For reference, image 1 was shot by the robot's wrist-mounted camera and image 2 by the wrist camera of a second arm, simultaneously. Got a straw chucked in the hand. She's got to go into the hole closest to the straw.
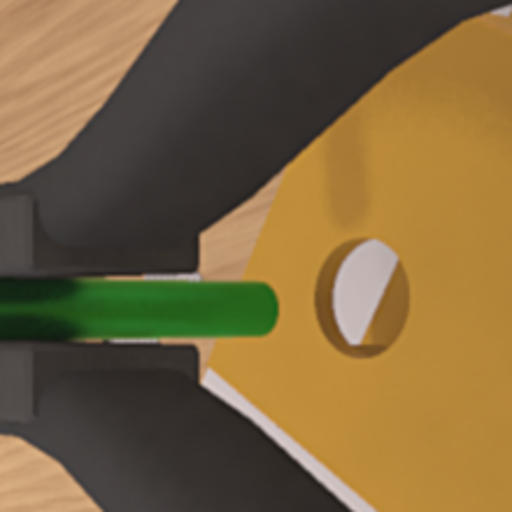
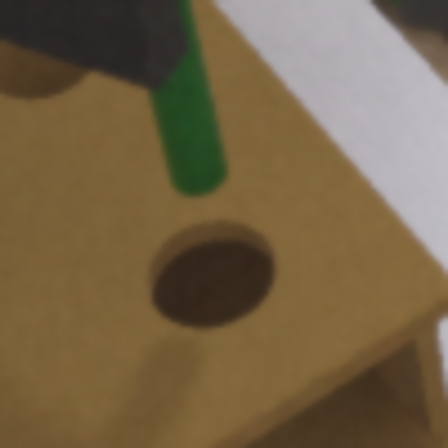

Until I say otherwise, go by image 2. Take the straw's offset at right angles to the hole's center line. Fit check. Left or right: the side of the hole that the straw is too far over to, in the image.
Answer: Right

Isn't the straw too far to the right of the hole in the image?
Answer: Yes

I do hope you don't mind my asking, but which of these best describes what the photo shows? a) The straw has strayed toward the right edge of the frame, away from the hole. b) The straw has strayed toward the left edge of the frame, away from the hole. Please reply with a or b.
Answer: a

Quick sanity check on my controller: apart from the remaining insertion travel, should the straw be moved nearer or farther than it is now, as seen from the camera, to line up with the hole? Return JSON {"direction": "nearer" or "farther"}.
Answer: {"direction": "nearer"}

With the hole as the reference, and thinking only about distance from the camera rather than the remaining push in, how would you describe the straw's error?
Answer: Further from the camera than the target
